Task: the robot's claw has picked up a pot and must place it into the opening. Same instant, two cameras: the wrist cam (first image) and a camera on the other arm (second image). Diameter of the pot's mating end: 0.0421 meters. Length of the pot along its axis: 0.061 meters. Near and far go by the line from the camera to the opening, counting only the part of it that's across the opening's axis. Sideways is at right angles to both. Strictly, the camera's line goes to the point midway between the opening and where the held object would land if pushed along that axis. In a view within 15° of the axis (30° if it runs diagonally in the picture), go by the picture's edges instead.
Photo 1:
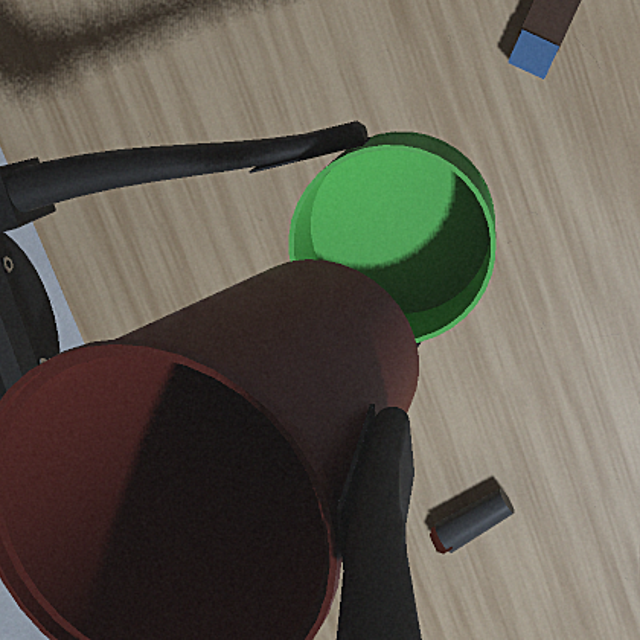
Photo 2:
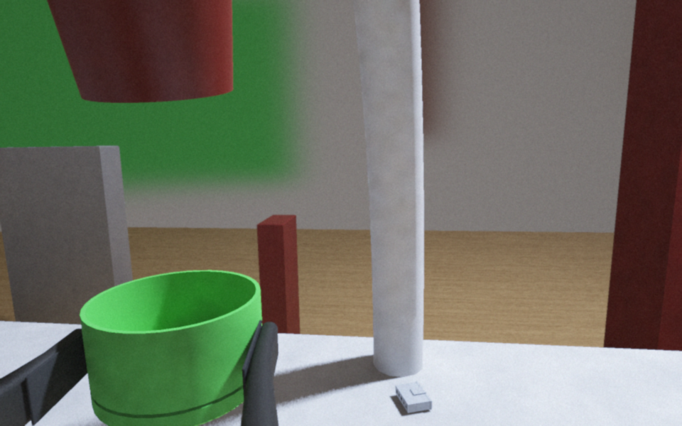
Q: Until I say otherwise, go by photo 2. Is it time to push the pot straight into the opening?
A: No. Tilt the pot's tail end 5° right and 12° away from the camera, pivoting on its leading end. Shift the pot 9.9 mm away from the camera. Then push it straight in.
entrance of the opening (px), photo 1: (392, 247)
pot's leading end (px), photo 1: (321, 356)
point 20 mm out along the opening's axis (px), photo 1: (384, 265)
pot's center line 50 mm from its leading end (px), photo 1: (192, 486)
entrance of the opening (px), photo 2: (176, 295)
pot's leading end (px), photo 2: (161, 91)
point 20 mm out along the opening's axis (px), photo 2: (171, 240)
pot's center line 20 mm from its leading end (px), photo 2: (148, 18)
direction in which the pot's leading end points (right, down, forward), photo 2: [0.01, 0.92, 0.40]
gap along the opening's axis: 67.9 mm
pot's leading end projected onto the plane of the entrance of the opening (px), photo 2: (180, 305)
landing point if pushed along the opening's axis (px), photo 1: (365, 268)
